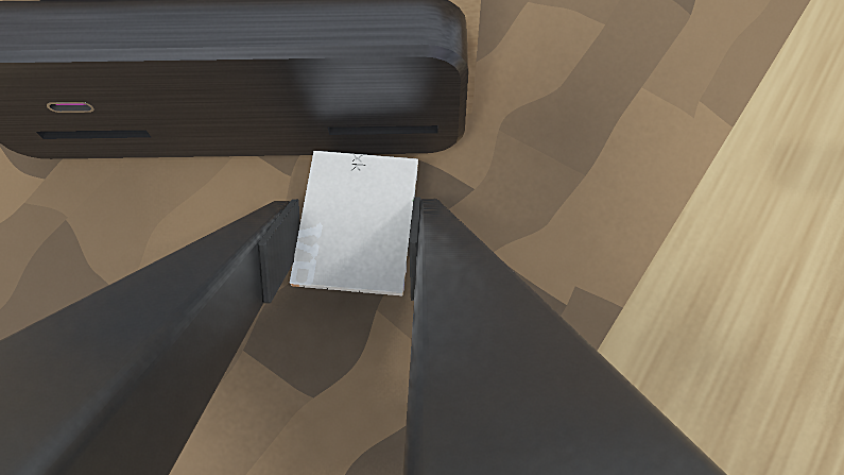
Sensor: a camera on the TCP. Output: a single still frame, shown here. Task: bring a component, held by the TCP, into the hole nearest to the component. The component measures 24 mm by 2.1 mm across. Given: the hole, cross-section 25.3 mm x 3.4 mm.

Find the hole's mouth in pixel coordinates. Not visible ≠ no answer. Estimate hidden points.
x=383, y=130
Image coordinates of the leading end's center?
x=366, y=156
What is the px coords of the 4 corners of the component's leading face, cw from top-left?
x=313, y=150, x=418, y=158, x=418, y=162, x=315, y=154
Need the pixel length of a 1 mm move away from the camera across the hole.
2.2
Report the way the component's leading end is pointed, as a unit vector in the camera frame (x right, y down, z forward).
[0.09, -0.91, 0.40]
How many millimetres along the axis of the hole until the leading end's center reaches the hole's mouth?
6.2 mm
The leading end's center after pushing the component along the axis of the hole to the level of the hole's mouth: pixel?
x=367, y=133
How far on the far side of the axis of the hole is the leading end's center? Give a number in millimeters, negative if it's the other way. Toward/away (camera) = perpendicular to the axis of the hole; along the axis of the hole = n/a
1.6
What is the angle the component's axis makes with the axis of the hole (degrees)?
6
